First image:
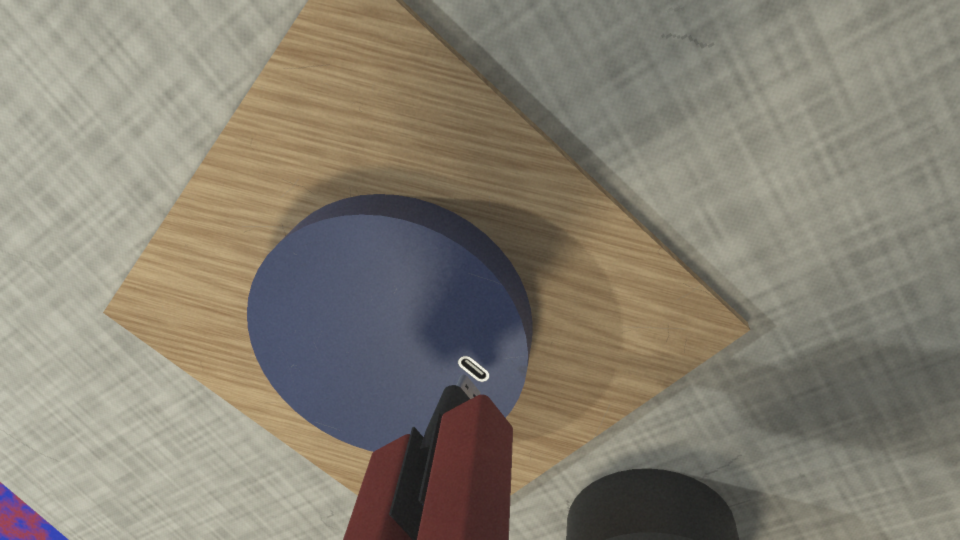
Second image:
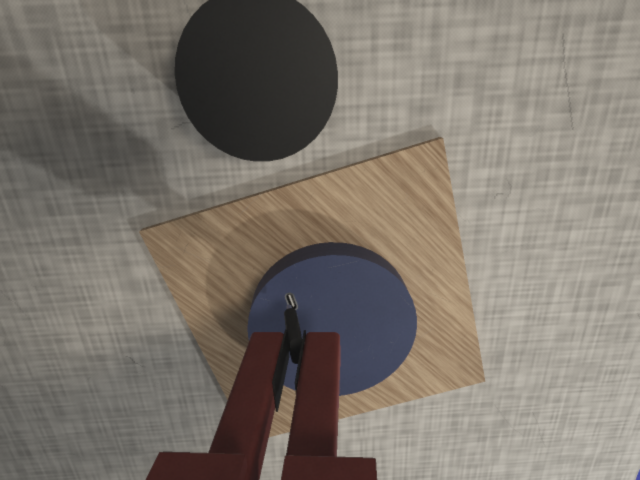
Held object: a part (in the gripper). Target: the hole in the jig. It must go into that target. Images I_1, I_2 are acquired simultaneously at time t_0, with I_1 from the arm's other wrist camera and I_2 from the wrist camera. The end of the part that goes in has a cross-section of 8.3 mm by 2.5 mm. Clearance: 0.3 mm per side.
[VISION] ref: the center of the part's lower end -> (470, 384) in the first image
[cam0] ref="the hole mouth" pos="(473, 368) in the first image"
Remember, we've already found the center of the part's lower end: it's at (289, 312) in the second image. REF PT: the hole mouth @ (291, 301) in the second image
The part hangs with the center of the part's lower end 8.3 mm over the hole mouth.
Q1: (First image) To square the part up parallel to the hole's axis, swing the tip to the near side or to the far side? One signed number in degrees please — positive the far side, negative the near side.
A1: 6
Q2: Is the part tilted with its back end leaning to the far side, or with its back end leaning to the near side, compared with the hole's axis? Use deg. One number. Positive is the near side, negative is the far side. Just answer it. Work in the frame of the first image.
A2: -6
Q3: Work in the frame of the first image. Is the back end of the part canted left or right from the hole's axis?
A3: left
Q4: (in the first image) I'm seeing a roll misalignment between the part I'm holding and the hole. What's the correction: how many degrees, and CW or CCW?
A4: 14° CCW
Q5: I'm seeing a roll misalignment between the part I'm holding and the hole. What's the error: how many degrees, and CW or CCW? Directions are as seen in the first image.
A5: 14° CW
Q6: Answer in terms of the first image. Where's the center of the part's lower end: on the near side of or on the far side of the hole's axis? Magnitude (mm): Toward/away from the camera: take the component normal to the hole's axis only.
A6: 0.8 mm to the near side
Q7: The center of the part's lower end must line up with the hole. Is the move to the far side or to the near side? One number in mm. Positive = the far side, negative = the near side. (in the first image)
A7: 0.8
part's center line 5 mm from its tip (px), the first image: (465, 397)
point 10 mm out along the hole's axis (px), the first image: (467, 390)
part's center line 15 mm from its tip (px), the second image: (292, 330)
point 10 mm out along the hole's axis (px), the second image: (290, 313)
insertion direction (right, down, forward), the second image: [-0.04, -0.39, 0.92]
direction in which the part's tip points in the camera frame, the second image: [-0.17, -0.37, 0.91]
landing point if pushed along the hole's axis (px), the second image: (289, 302)
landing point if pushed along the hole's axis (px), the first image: (475, 367)
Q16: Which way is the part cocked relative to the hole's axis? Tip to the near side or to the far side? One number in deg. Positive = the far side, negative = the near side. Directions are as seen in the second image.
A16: 2
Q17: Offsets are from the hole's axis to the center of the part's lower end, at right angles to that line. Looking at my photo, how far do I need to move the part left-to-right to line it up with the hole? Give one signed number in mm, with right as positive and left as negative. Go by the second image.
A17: +0.8 mm
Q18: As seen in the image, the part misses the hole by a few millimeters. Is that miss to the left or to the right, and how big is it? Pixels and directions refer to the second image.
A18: To the left, 0.8 mm
